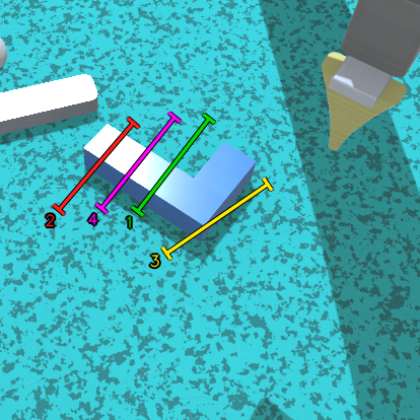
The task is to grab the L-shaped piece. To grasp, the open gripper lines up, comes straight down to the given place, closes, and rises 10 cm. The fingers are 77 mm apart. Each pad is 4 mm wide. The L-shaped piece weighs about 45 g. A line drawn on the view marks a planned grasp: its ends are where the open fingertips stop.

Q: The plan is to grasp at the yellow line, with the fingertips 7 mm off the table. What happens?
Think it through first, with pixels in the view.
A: Open fingertips: (166, 253) and (267, 184)
Way in: clear.
The fingers overlap it by 12 mm from their tips.
They meet a corner or a slope.
That's too steep for friction to hold.
Answer: It slips out as the fingers close.
